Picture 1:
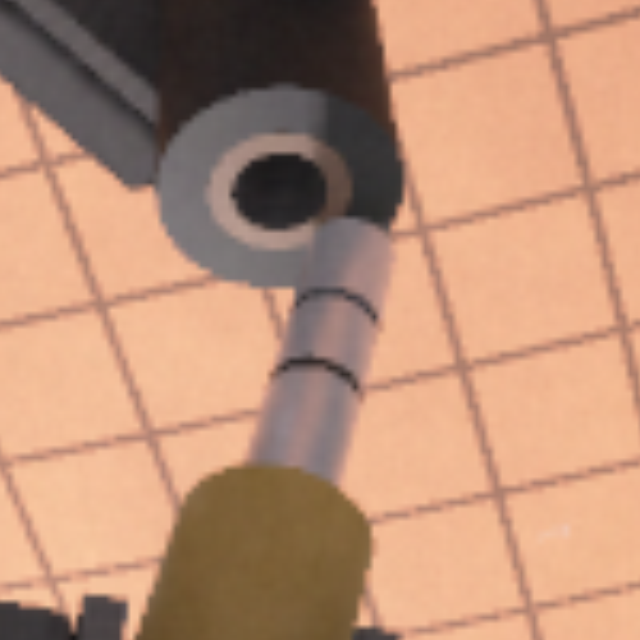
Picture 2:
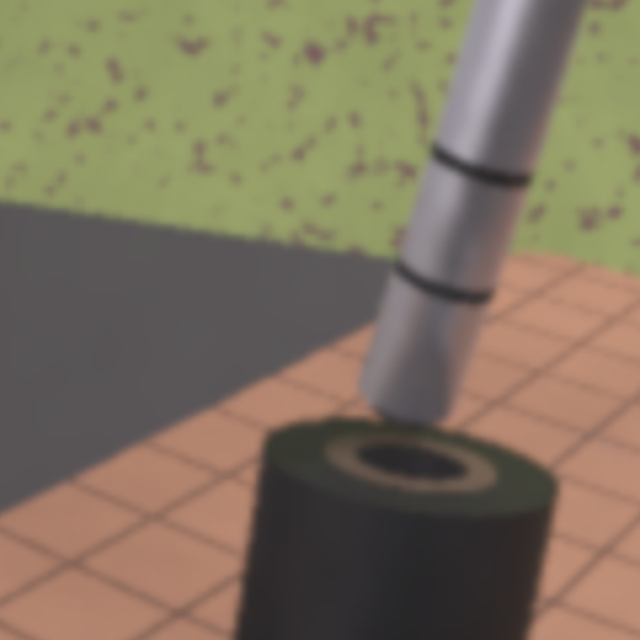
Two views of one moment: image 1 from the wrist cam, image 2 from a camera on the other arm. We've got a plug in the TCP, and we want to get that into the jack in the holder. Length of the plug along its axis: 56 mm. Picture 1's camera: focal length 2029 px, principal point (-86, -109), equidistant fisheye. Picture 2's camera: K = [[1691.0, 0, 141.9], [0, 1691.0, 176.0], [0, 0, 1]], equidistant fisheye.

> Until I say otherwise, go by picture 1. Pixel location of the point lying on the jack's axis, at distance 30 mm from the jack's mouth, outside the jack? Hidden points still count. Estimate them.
(298, 490)

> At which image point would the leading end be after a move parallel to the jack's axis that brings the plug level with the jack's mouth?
(352, 236)

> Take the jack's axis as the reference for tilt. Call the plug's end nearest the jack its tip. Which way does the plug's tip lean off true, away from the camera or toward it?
Away

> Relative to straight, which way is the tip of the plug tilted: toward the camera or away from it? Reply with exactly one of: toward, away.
away

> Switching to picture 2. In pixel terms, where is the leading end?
(401, 410)

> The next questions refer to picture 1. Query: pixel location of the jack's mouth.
(279, 191)

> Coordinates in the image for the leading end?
(354, 246)

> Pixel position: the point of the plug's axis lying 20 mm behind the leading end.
(305, 429)

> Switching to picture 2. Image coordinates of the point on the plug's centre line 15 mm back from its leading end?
(473, 190)

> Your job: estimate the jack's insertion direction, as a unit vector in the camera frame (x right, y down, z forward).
[-0.12, 0.98, 0.15]

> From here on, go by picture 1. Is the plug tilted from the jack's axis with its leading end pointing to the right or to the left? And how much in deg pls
13 degrees right

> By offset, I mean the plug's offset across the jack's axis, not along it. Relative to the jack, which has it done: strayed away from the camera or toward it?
away

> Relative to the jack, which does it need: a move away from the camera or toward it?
toward

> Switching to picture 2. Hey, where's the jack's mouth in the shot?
(411, 462)

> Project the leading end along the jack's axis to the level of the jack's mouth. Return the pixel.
(398, 429)

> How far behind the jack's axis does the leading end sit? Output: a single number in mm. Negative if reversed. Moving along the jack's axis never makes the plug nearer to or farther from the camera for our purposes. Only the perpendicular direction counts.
+6.7

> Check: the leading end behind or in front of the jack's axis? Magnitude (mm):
6.7 mm behind
